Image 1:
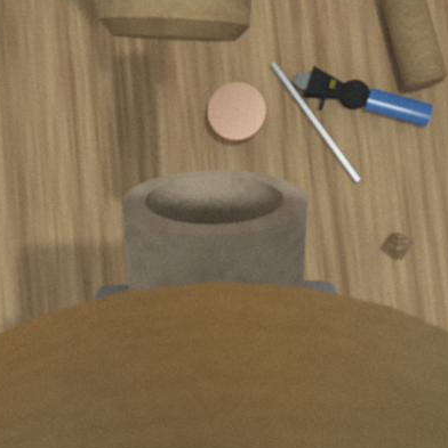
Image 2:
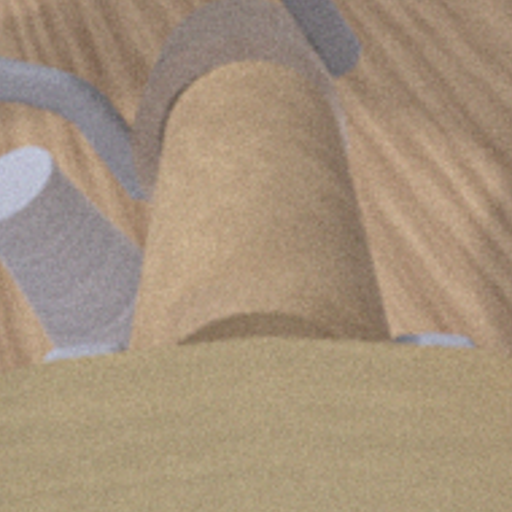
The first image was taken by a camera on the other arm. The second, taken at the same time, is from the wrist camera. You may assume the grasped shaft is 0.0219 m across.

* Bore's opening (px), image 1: [214, 197]
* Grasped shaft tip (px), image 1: [174, 38]
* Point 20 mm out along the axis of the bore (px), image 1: [212, 80]
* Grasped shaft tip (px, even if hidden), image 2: [252, 140]
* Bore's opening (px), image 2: [240, 145]
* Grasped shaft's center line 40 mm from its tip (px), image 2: [258, 283]
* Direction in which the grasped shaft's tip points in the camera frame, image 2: [-0.03, -0.35, 0.94]
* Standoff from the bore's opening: 26.8 mm
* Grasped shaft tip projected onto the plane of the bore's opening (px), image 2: [251, 98]
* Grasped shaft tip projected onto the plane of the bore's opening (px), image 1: [182, 208]
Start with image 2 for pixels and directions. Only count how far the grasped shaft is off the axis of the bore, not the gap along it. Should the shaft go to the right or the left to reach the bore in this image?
The left
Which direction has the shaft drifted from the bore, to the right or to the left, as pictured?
It has drifted to the right.
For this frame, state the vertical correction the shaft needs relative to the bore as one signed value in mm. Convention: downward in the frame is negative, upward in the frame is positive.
-7.1 mm
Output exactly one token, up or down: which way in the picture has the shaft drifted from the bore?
up
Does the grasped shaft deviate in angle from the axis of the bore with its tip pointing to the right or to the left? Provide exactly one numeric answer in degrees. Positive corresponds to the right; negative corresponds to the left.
0
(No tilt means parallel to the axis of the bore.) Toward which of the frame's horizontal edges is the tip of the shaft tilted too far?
Toward the top edge
